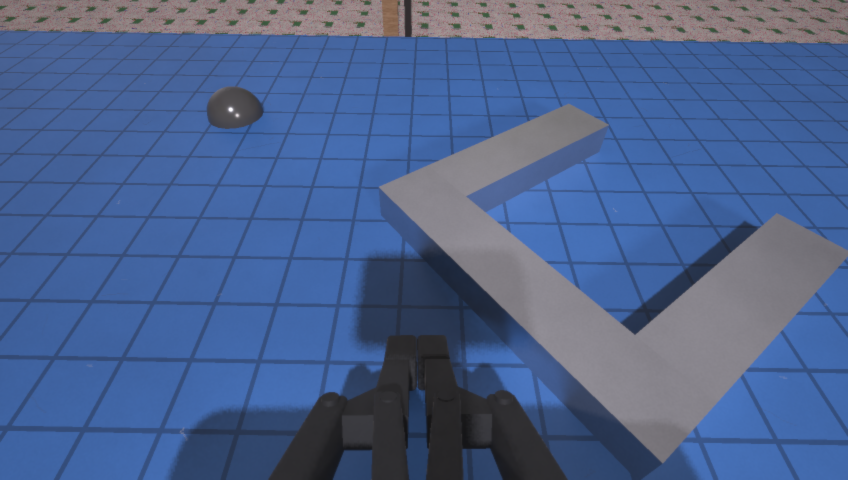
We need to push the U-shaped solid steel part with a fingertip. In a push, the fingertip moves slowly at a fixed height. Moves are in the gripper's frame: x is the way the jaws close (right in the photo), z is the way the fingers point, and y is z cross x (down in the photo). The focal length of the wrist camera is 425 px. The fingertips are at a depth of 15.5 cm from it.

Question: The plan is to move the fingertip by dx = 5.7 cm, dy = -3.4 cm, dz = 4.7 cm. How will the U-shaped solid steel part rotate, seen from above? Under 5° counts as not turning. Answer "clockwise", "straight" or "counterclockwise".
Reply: clockwise

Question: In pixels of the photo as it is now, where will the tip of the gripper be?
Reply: [540, 236]
